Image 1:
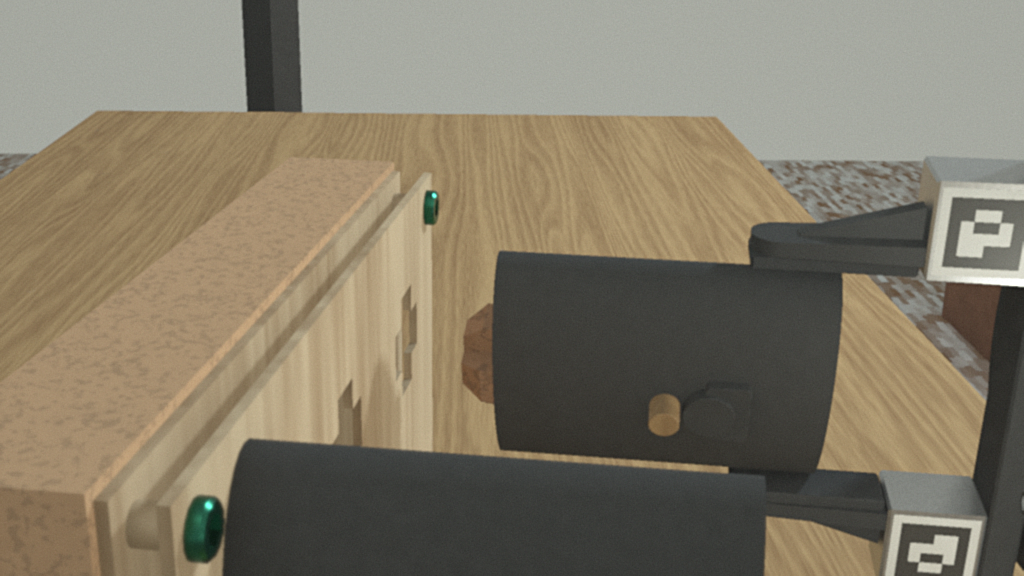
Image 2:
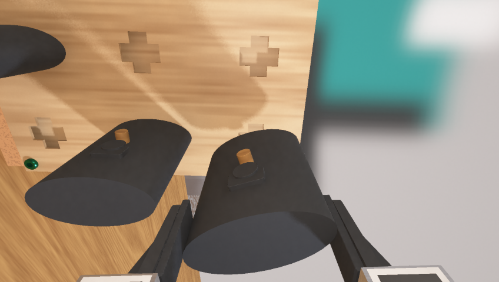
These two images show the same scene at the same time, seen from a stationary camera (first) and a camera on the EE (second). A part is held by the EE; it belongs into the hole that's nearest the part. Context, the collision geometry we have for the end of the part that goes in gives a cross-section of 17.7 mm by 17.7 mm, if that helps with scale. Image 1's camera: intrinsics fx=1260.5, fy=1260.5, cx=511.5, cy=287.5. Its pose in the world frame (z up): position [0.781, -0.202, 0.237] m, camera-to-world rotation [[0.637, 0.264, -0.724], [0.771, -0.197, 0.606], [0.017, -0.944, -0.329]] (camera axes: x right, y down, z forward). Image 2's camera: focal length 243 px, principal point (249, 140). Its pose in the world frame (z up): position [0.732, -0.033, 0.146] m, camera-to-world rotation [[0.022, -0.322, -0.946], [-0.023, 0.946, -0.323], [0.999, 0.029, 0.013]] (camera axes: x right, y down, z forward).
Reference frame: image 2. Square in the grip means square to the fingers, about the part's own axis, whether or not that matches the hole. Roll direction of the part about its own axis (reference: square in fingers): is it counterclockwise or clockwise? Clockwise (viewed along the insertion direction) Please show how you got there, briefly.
Across its tip, its midline runs from (243, 148) to (264, 143)
Square in the fingers, that would run from (242, 146) to (264, 145)
So it's rolled about 15° counterclockwise
Final answer: counterclockwise
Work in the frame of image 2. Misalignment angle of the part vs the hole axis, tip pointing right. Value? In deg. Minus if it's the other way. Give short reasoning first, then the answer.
Tip at (253, 146)
50 mm back along its center line: (256, 211)
If it were straight, that would be at (256, 211)
The difference has a component of 0.0 px right
At about 3.03 px/mm, that's 0.0 / 3.03 = 0.0 mm
Its tail end leans asin(0.0 / 50) = 0° that way
Final answer: 0
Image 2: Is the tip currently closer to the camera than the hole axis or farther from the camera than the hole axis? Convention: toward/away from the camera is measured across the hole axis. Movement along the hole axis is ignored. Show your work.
Image 2: tip at (253, 146), hole at (255, 139)
Image 1: tip at (466, 352), hole at (406, 340)
Let g be the gap along the axis, d the offset away from image 2's camera, and s the offset to the right in image 2
s ≈ -0.9 mm
In image 2 it looks 3.3 mm out along the axis: 0.41 g + 0.91 d + 0.01 s = 3.3
In image 1 it looks 11.0 mm out along the axis: 0.98 g + 0.17 d - 0.09 s = 11.0
Solving: g = 11.4 mm, d = -1.5 mm
Final answer: closer
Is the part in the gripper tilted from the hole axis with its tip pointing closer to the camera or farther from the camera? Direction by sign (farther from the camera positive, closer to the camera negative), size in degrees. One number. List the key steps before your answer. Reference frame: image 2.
Tip at (253, 146)
50 mm back along its center line: (256, 211)
If it were straight, that would be at (256, 211)
The difference has a component of 0.0 px closer to the camera
At about 2.39 px/mm, that's 0.0 / 2.39 = 0.0 mm
Its tail end leans asin(0.0 / 50) = 0° that way
Final answer: 0
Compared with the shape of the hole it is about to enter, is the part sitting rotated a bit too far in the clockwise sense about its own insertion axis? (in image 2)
No
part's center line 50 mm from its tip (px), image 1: (744, 370)
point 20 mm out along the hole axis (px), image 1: (514, 347)
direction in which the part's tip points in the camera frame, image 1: [-0.99, -0.06, 0.11]
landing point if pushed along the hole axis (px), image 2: (253, 137)
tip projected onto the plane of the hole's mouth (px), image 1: (405, 348)
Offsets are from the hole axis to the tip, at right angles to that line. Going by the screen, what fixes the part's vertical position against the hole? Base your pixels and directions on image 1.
Bring it higher
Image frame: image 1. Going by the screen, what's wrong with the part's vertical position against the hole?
It's low
